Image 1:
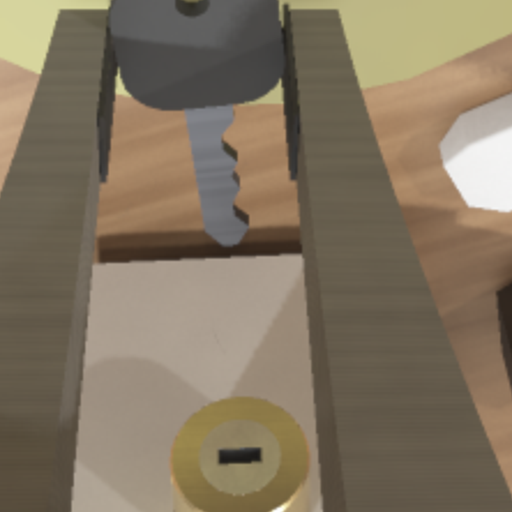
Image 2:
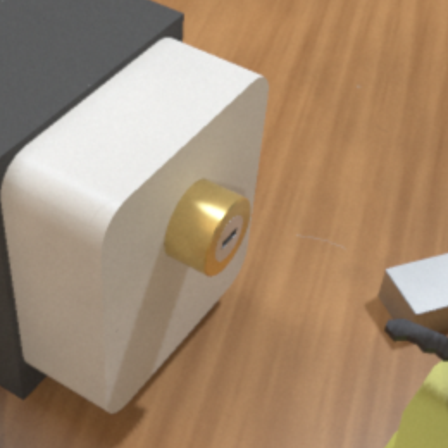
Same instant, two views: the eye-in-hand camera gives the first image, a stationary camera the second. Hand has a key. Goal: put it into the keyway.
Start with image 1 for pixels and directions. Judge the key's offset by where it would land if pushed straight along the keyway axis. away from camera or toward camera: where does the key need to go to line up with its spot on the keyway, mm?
toward camera, 2.9 mm
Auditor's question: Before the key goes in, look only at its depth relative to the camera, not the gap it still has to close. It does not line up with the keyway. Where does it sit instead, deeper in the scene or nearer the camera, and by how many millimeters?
Deeper in the scene, 2.9 mm
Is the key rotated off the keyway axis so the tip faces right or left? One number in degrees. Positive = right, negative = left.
5
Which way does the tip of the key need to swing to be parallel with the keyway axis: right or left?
Left
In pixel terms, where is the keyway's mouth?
(239, 455)
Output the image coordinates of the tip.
(230, 239)
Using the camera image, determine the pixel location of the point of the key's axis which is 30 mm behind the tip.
(202, 62)
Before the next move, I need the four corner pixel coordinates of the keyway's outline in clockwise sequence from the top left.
(217, 449), (261, 447), (262, 462), (217, 464)
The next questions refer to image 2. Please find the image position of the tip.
(386, 325)
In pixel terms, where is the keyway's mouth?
(229, 238)
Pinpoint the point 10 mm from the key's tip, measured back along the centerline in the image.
(429, 343)
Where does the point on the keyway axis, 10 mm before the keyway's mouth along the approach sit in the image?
(265, 256)
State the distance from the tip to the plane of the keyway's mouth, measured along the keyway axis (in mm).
41.4 mm
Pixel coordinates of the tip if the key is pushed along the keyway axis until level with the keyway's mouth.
(228, 246)
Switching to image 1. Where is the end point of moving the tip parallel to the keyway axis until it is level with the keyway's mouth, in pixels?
(238, 438)
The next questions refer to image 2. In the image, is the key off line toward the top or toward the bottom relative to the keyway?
Toward the bottom
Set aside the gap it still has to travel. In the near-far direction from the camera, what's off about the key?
It's too far from the camera.
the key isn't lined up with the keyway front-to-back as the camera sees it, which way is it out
back, away from the camera
